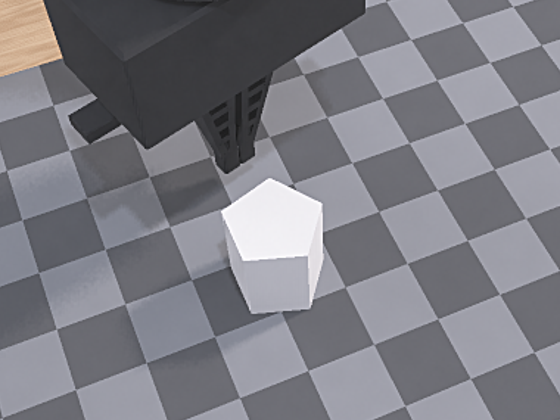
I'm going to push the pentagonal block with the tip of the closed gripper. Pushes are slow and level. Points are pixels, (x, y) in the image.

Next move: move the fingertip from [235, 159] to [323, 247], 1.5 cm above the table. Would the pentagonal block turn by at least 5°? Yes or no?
Yes
